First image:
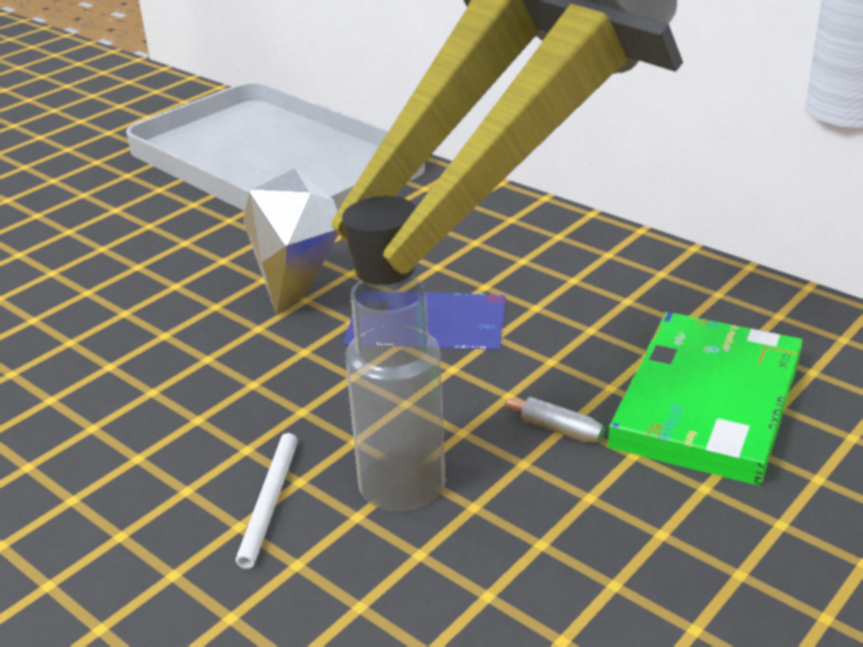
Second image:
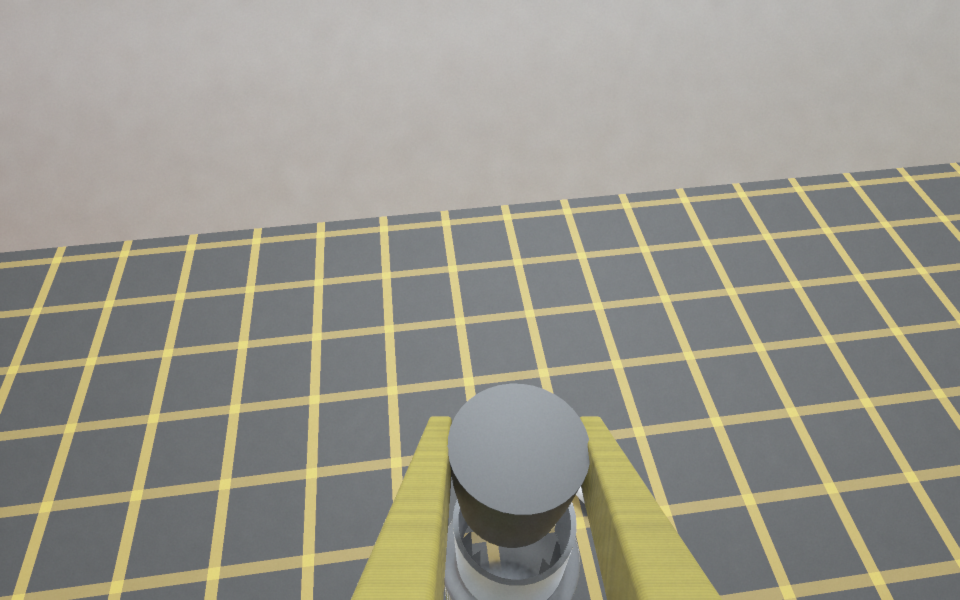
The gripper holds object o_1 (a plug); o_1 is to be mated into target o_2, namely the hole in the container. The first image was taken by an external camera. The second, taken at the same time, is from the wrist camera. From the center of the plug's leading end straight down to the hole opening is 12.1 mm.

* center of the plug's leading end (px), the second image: (510,495)
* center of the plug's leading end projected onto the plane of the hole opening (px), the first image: (387,294)
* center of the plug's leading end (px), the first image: (386,269)
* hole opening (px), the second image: (514,519)

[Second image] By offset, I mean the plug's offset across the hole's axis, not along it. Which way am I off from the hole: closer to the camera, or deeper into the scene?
Deeper into the scene.

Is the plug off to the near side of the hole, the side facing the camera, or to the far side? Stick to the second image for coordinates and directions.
far
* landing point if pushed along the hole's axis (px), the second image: (508,513)
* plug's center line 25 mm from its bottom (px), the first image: (379,214)
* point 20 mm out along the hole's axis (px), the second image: (518,488)
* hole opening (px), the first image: (388,292)
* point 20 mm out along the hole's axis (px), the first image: (385,249)
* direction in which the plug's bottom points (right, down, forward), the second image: [-0.04, 0.65, 0.76]

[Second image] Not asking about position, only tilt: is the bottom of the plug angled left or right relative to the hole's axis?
left

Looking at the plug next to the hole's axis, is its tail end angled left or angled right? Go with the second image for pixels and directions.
right
